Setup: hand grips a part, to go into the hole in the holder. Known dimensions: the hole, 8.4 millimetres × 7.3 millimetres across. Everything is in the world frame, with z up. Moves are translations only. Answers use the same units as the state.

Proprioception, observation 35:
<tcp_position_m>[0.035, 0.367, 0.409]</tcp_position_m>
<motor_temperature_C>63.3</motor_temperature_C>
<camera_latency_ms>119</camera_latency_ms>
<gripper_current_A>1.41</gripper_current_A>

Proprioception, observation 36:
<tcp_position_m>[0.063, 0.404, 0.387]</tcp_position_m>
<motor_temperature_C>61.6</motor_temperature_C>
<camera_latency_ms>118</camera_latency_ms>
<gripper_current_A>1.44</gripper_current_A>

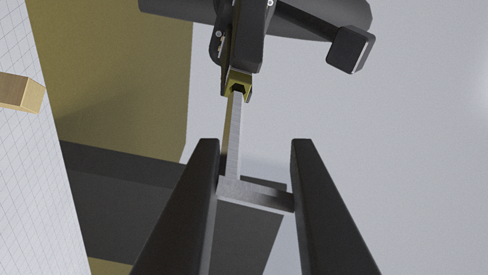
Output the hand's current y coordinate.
0.404

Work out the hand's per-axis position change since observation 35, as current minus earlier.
[0.028, 0.037, -0.022]
